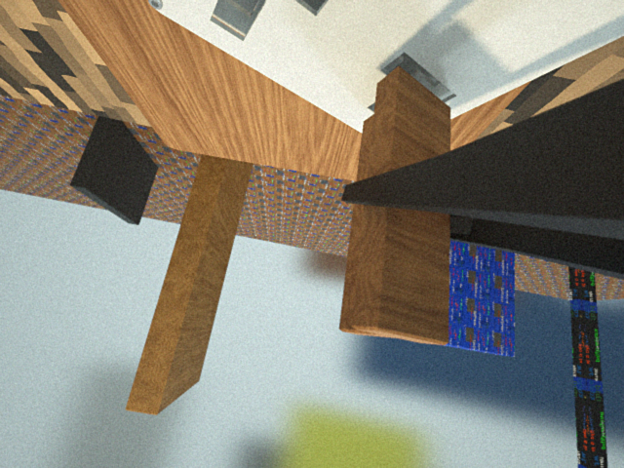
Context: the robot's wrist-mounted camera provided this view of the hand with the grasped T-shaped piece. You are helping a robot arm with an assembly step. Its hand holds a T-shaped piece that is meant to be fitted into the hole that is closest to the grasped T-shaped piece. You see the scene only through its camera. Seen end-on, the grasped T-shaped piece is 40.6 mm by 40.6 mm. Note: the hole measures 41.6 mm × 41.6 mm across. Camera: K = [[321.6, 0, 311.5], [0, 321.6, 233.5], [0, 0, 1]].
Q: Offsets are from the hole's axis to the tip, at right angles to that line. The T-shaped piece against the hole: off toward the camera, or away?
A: away
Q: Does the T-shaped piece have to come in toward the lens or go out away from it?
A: in
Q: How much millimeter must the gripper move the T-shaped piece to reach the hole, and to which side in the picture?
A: 1.8 mm to the right
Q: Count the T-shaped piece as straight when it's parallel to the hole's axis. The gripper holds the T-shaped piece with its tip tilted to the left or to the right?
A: The tip is tilted to the left.
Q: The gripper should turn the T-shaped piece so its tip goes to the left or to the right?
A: So the tip goes to the right.
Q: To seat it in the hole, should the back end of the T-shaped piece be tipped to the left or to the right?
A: left
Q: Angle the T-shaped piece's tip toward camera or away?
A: toward
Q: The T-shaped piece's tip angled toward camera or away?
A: away
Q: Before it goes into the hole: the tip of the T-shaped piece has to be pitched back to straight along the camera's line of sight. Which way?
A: Toward the lens
